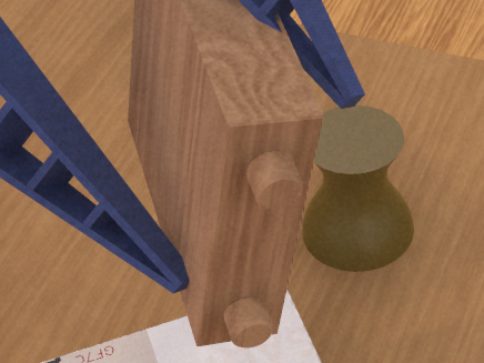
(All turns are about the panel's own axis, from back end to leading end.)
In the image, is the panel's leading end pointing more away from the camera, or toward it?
Toward
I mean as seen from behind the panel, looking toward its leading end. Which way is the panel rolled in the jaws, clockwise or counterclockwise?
Clockwise
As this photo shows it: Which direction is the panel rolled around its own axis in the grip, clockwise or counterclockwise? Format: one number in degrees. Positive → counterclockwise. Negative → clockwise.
31
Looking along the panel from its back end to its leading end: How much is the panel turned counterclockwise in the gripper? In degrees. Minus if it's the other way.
-31
